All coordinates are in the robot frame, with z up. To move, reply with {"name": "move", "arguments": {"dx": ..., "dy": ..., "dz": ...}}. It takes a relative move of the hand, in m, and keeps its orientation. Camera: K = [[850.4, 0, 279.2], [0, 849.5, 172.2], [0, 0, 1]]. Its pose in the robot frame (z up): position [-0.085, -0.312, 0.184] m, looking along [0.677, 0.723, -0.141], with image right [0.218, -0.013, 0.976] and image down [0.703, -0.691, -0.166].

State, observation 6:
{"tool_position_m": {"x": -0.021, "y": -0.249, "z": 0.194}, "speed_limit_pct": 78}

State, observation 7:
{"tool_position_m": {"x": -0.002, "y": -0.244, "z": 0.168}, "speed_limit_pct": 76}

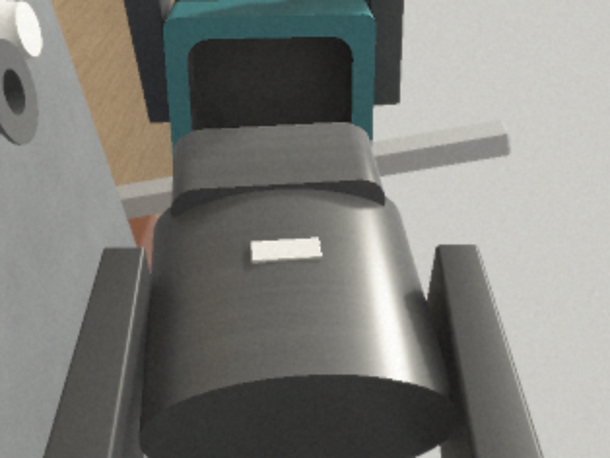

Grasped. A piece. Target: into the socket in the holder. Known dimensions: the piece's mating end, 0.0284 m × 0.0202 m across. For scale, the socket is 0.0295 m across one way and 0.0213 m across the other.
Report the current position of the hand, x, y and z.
{"x": -0.002, "y": -0.244, "z": 0.168}
